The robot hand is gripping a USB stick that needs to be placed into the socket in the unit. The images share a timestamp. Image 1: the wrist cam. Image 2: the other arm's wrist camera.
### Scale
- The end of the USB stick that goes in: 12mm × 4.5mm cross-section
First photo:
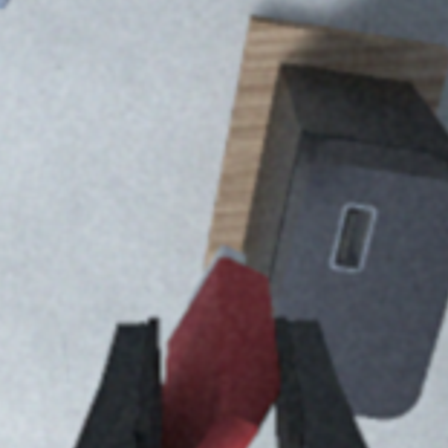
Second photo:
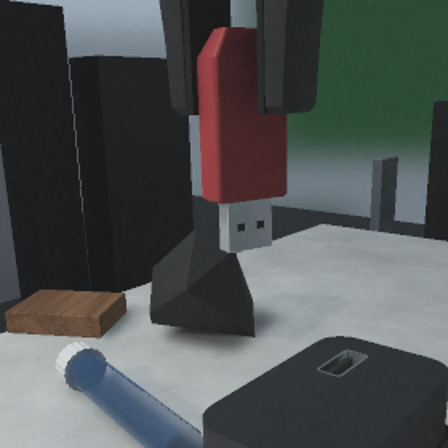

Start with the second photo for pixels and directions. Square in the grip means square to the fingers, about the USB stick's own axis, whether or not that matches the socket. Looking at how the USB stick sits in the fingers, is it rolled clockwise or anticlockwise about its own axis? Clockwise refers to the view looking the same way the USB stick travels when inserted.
Clockwise

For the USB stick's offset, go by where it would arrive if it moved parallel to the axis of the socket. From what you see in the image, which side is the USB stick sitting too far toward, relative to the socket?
The left

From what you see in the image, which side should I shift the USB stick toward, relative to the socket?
The right

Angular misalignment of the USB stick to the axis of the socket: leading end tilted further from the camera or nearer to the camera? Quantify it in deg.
1 deg nearer

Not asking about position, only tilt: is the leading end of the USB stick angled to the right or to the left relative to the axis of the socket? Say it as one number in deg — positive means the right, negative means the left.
0

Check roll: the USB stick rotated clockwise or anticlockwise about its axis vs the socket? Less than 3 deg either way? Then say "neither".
Clockwise

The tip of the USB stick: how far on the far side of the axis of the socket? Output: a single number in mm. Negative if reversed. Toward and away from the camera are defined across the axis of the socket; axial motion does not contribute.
13.9

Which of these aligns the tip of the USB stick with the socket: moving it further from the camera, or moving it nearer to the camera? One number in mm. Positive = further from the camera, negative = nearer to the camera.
-13.9

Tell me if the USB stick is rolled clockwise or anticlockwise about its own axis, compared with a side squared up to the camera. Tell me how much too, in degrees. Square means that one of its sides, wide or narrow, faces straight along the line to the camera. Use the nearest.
32 deg anticlockwise
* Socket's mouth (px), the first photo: (353, 238)
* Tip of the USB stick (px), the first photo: (216, 277)
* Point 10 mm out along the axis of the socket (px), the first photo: (361, 261)
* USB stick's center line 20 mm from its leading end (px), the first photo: (217, 337)
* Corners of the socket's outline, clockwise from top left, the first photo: (347, 206), (373, 210), (358, 269), (332, 265)
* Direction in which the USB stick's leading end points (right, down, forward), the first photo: [0.05, -0.37, 0.93]
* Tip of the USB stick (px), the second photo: (246, 247)
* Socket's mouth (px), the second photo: (343, 362)
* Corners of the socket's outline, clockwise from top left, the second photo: (318, 369), (347, 350), (366, 356), (338, 376)
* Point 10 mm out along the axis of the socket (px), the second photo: (344, 321)
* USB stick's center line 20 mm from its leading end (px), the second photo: (244, 162)
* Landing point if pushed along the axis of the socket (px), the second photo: (247, 336)
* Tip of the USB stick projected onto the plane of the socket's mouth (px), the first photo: (214, 222)

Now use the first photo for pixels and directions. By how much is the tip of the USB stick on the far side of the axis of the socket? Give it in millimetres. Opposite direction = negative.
-8.6
